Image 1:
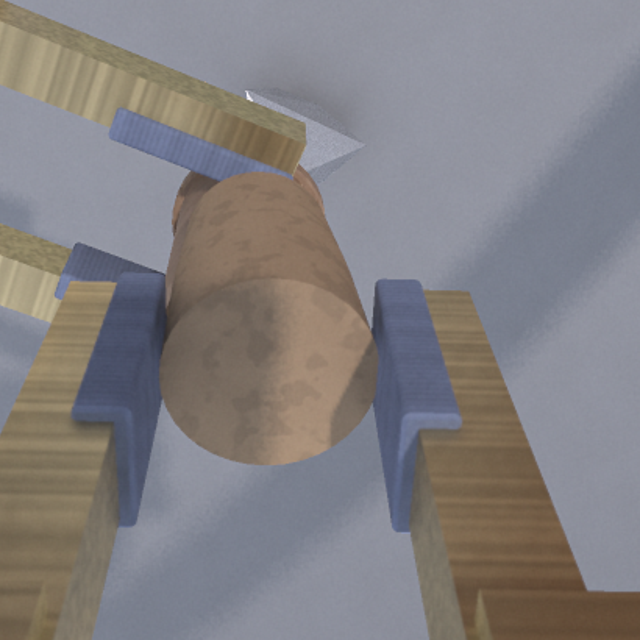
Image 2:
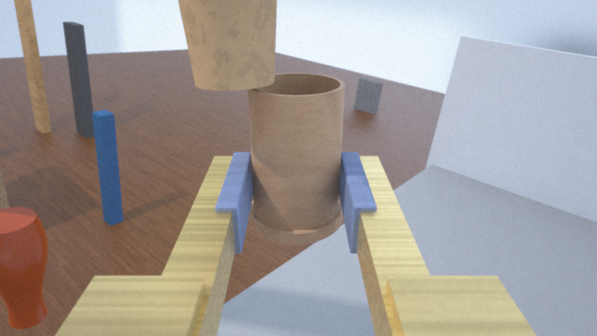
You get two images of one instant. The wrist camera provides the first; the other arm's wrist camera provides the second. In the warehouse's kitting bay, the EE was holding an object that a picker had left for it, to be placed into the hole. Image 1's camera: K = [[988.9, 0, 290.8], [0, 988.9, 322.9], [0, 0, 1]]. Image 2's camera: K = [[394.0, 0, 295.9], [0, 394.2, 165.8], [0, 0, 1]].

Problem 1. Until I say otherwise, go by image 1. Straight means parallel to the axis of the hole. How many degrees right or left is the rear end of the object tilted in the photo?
3° right.
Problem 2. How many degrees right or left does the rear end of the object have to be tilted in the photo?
3° left.
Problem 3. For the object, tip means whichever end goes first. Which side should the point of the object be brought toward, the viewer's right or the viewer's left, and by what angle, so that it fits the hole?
The viewer's right, 3°
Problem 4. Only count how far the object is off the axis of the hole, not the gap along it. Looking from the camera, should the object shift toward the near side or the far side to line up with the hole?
Far side
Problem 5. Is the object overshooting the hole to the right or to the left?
right
